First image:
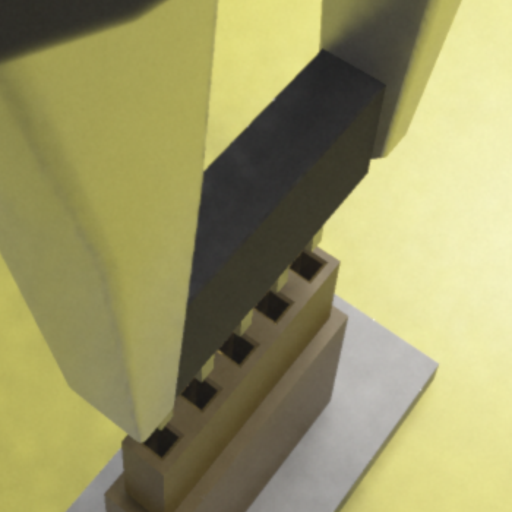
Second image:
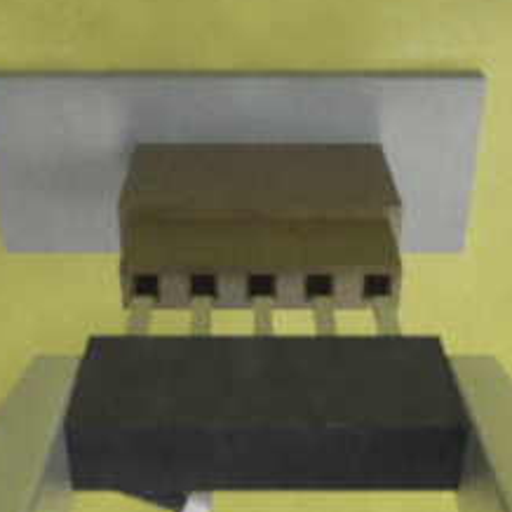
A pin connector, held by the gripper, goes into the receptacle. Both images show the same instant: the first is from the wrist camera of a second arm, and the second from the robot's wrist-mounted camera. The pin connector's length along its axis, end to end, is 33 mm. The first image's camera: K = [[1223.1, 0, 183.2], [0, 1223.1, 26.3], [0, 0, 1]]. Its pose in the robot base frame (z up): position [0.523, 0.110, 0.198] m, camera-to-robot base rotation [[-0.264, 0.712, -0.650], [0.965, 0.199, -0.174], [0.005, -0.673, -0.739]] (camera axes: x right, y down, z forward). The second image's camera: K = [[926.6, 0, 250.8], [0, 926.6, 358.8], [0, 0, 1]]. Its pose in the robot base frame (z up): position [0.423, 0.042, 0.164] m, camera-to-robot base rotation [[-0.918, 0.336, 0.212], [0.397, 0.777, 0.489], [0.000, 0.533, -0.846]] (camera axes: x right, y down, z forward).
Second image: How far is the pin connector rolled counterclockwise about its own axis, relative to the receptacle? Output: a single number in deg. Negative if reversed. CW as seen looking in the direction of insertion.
0.0
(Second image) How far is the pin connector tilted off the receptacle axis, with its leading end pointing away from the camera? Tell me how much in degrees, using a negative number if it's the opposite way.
-0.1
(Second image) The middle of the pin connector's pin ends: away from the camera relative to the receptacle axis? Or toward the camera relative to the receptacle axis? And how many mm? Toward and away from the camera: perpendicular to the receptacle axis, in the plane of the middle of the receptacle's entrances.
0 mm
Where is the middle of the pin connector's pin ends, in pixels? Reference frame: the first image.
(238,325)
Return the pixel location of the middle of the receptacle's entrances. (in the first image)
(236,346)
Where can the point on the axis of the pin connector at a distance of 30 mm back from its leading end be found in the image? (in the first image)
(249,192)
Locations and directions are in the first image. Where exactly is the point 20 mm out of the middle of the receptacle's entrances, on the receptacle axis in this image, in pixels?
(243,266)
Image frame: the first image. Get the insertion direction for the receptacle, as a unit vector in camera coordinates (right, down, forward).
[-0.01, 0.67, 0.74]
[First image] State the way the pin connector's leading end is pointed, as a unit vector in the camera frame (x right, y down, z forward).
[-0.01, 0.67, 0.74]
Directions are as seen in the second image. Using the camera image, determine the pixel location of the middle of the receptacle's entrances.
(260,287)
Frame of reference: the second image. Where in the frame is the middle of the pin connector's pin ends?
(262,304)
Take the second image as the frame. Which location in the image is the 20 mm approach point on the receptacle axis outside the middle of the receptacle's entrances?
(262,365)
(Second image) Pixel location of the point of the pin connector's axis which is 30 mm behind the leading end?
(265,442)
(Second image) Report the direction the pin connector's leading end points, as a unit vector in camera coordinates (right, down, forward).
[0.00, -0.53, 0.84]
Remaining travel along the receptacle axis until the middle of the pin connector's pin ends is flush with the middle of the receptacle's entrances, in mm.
5 mm
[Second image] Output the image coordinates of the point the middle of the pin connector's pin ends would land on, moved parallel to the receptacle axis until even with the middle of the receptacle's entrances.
(262,286)
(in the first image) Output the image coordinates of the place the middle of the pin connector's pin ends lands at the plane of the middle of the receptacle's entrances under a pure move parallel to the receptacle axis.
(236,344)
